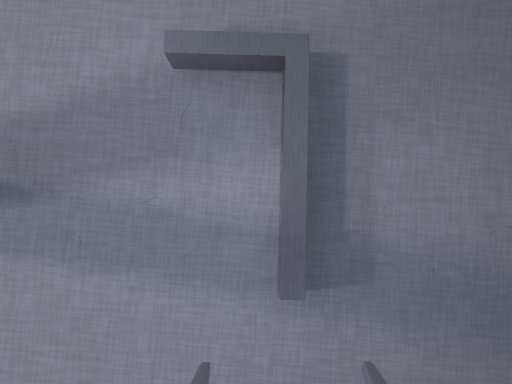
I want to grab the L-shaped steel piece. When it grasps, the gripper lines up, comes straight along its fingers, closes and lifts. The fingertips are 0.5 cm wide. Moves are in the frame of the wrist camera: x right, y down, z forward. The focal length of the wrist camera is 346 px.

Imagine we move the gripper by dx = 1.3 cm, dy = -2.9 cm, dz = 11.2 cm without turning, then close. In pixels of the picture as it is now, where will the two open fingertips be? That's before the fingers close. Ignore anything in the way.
[254, 231] and [328, 231]

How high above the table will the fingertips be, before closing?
0.7 cm

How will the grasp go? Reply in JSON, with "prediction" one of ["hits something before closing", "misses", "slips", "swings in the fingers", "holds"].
{"prediction": "swings in the fingers"}

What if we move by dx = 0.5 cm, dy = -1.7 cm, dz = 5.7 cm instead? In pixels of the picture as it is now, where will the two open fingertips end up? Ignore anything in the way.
[235, 270] and [335, 270]
